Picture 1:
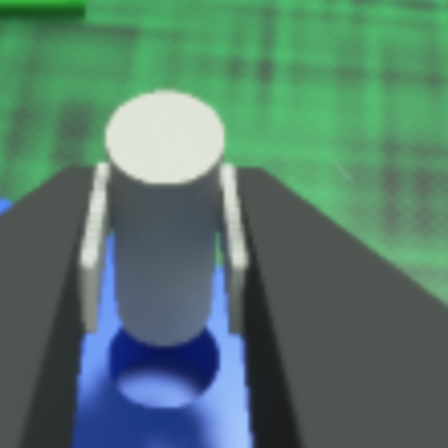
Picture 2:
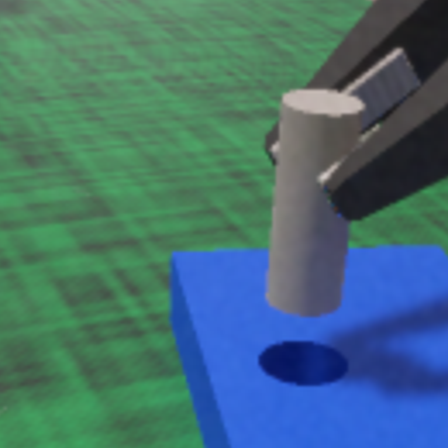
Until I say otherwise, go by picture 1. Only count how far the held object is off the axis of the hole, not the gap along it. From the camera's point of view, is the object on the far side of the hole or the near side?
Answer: The far side

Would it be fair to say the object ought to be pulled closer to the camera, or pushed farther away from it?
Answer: pulled

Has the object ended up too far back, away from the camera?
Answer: Yes
